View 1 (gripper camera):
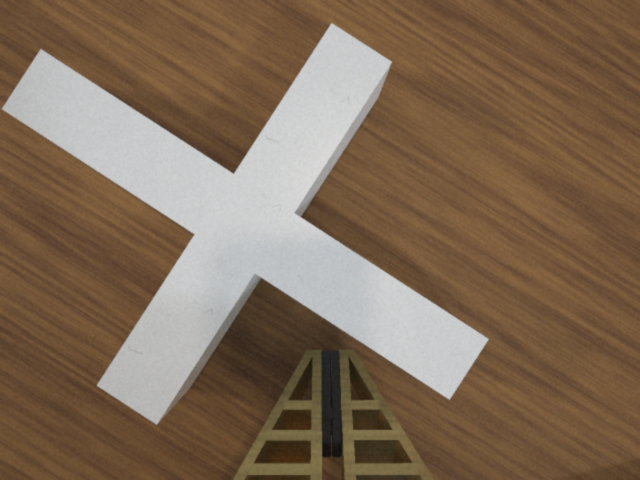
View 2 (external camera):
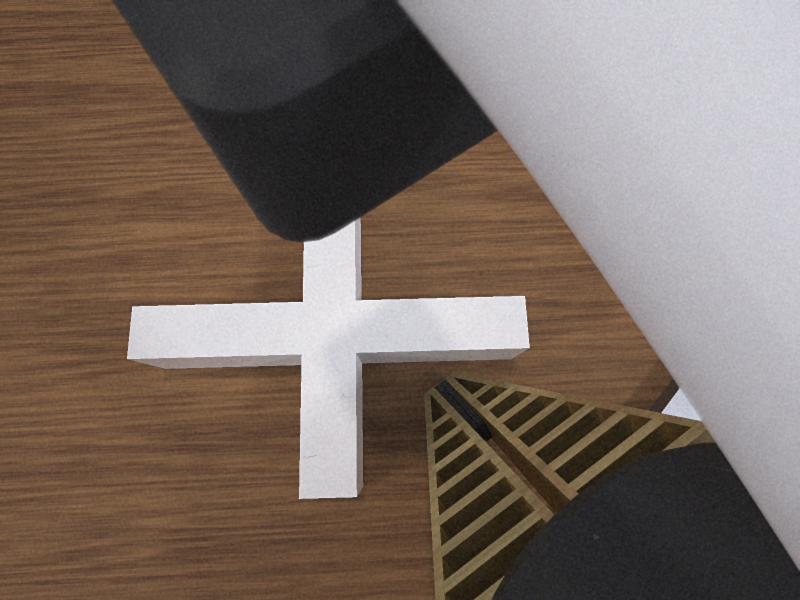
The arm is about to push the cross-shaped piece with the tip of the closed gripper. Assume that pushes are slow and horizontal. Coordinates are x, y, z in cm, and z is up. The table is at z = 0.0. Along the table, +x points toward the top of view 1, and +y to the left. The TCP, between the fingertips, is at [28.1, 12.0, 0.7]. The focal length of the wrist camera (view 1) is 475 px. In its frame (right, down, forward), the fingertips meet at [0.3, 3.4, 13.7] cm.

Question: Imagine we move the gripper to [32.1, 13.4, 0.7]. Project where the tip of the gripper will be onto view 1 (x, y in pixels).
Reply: [282, 221]

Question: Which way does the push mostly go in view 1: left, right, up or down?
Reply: up

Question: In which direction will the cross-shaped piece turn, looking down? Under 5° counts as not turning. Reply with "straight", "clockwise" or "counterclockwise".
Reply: counterclockwise

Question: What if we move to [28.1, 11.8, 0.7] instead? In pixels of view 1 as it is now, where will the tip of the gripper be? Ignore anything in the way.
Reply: [339, 358]
